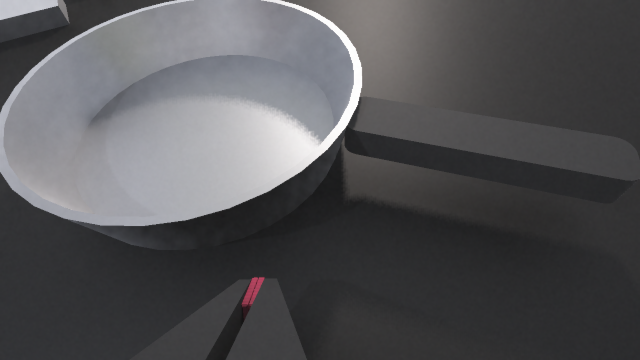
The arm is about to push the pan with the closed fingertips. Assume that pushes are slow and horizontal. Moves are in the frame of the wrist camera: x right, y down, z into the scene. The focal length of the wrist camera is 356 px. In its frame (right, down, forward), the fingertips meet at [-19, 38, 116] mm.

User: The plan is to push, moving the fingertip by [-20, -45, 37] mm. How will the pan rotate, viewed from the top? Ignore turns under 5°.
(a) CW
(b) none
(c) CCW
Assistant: b
